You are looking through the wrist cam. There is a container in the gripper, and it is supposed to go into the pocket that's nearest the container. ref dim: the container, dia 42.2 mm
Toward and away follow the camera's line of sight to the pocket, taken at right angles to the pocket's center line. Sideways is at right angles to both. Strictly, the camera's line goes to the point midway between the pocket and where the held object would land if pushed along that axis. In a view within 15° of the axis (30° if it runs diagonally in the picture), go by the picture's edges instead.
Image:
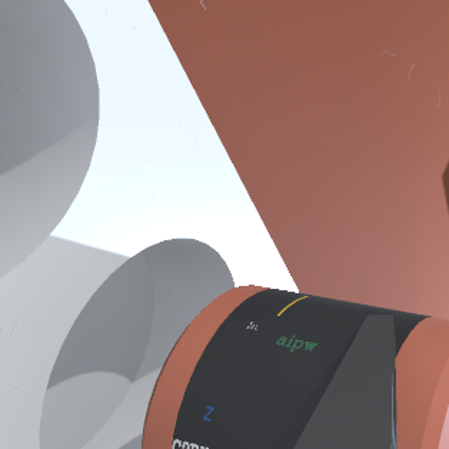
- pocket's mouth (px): (157, 368)
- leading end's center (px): (217, 394)
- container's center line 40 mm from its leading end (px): (408, 441)
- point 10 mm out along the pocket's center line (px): (200, 378)
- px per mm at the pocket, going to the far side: 3.3
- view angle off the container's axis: 57°
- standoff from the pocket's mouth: 11 mm
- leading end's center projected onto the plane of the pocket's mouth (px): (168, 382)
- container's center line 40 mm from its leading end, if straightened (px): (408, 441)
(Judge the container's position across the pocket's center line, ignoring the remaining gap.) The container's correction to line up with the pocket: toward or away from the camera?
Toward
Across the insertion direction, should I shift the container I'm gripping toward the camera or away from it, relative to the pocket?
I should shift it toward the camera.
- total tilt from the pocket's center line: 0°
